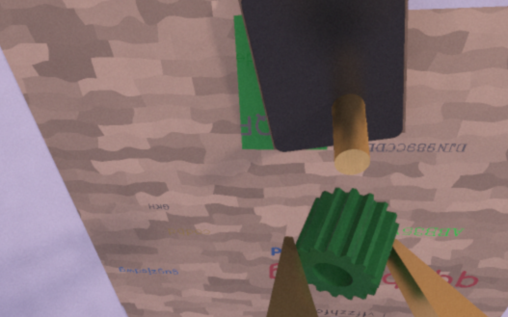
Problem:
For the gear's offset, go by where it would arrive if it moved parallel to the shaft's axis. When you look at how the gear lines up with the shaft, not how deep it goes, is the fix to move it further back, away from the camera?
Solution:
Yes
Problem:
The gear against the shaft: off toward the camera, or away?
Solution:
toward the camera
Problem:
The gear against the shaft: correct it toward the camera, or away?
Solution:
away
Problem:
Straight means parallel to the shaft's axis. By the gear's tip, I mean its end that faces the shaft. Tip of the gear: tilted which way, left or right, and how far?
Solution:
20° to the right
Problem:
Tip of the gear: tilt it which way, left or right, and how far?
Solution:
20° to the left
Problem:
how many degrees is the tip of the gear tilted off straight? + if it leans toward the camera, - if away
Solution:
+2°
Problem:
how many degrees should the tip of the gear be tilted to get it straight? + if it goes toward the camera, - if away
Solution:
-2°
